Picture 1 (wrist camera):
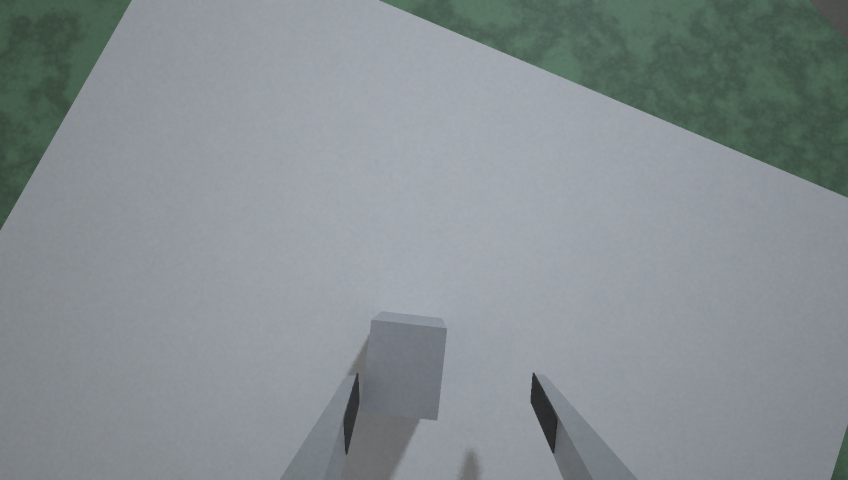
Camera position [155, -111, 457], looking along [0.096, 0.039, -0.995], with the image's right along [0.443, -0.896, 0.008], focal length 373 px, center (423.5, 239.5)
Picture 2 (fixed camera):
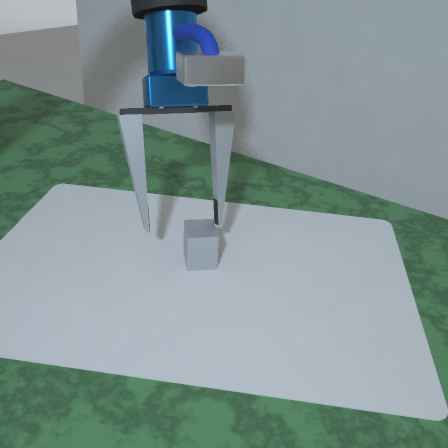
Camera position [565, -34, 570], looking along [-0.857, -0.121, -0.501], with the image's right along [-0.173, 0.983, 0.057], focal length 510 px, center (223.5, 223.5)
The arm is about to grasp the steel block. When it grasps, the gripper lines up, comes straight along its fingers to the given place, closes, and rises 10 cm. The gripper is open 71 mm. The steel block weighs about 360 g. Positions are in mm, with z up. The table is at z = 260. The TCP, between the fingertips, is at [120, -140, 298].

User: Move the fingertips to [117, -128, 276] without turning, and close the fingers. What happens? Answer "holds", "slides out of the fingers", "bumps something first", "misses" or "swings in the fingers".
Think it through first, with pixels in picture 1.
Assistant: Open fingertips: [341, 367] and [492, 366]
Their height above the table: 16 mm
Way in: clear.
The fingers overlap it by 28 mm from their tips.
Width at the pads: 31 mm
Once gripped, the pads press on it head-on.
Weight: about 360 g
Center of mass: [405, 358]
The pads can hold that.
Answer: holds
